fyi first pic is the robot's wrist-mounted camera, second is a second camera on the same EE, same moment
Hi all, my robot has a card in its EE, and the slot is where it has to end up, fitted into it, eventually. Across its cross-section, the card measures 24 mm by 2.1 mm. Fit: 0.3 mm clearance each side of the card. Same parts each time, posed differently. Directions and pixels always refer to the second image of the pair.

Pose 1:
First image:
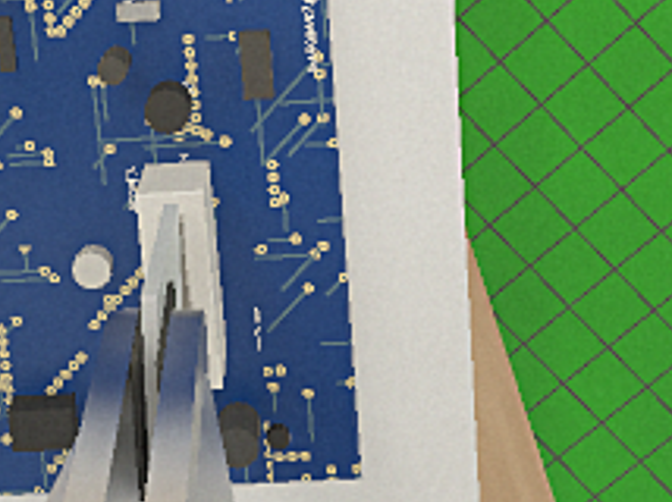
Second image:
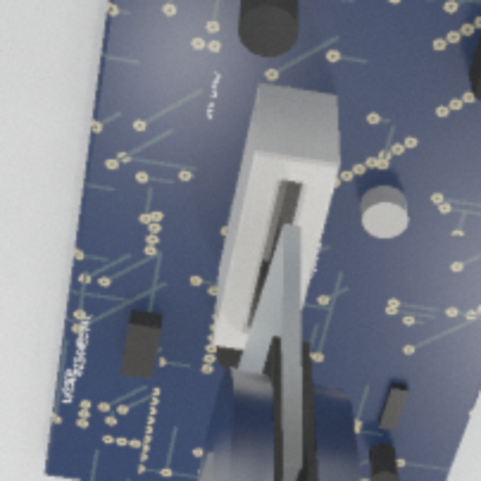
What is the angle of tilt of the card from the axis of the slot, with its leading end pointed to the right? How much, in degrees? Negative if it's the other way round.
0
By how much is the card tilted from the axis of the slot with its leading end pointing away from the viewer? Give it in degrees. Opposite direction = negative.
0
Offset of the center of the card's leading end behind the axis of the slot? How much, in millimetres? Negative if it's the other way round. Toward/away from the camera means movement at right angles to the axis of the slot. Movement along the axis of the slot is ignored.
3.4

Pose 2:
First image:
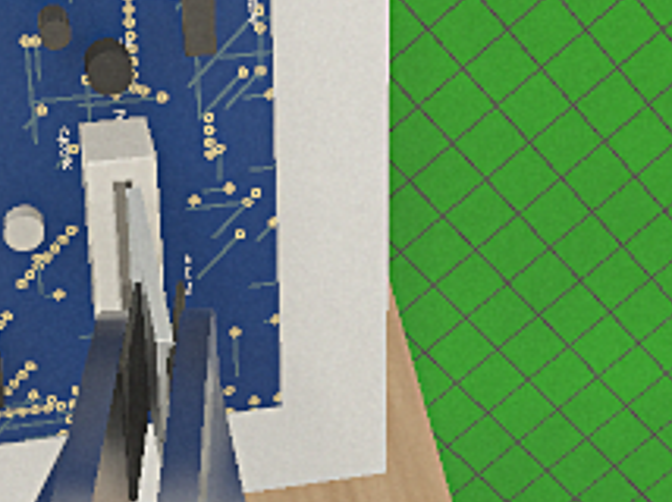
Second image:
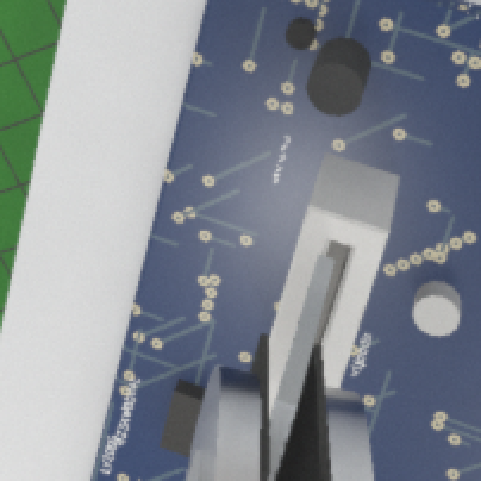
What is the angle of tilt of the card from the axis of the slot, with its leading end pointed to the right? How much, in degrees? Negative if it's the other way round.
0
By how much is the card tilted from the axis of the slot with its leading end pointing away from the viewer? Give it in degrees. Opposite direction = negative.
8
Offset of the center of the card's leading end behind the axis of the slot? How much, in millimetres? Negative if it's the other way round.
1.5

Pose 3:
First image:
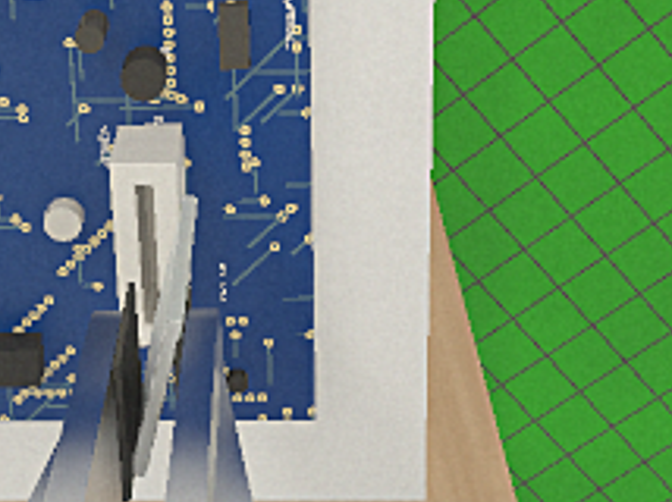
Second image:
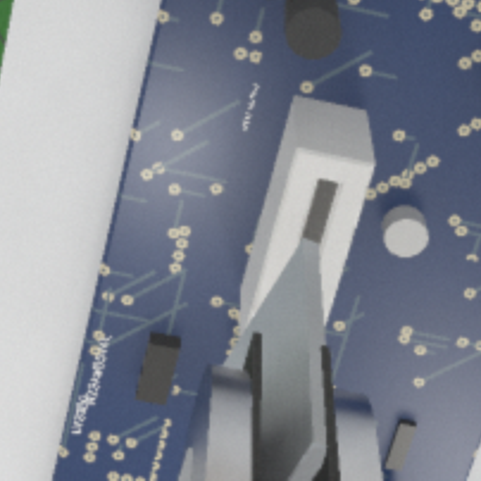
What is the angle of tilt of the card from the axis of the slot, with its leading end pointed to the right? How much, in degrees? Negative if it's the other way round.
0
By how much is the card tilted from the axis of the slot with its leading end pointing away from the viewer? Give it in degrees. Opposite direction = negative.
0
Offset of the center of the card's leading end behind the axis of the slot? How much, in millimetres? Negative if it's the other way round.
1.7

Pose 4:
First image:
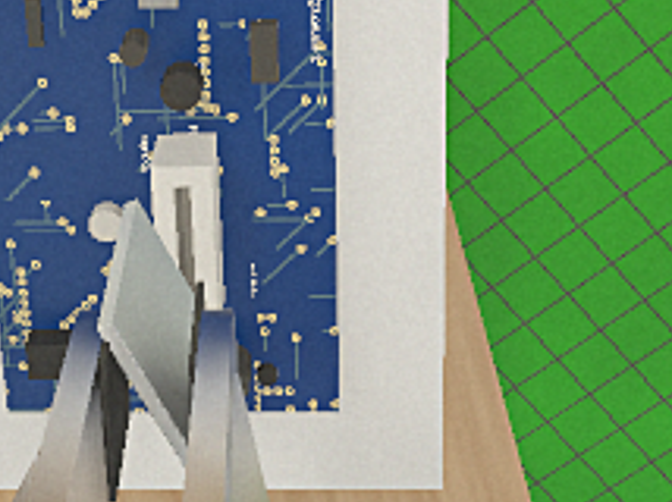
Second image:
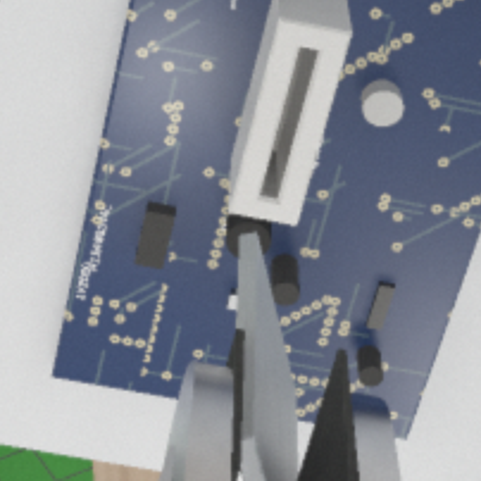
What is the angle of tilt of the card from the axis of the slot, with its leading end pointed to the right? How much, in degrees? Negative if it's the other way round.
0
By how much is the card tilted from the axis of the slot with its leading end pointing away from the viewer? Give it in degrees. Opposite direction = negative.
2
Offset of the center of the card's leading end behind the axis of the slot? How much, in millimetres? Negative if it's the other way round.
11.3

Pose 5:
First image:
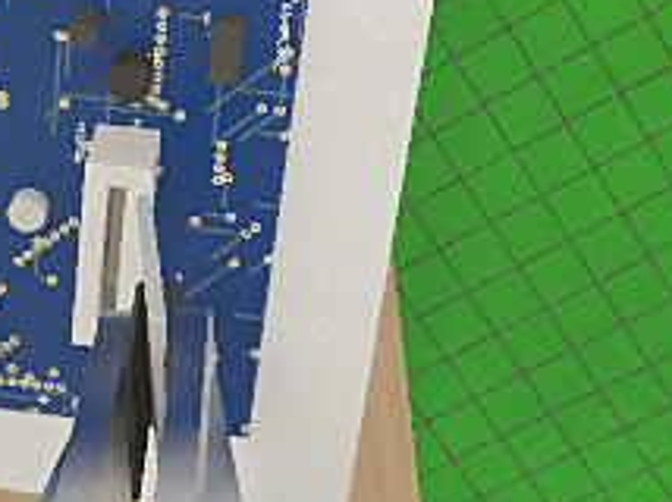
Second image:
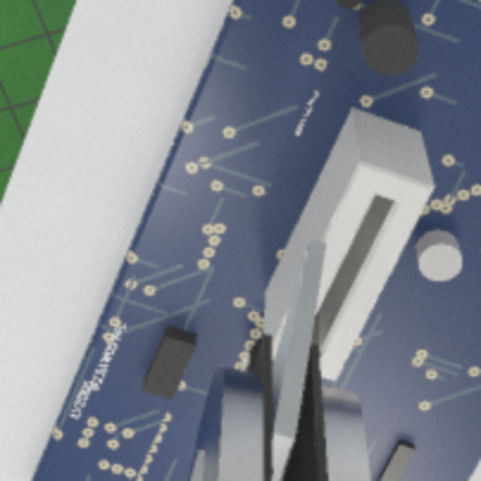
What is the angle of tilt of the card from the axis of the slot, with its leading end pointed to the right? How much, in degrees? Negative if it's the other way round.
8
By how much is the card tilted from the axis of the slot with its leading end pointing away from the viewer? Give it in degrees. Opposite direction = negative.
3
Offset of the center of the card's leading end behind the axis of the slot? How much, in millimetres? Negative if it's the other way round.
0.8
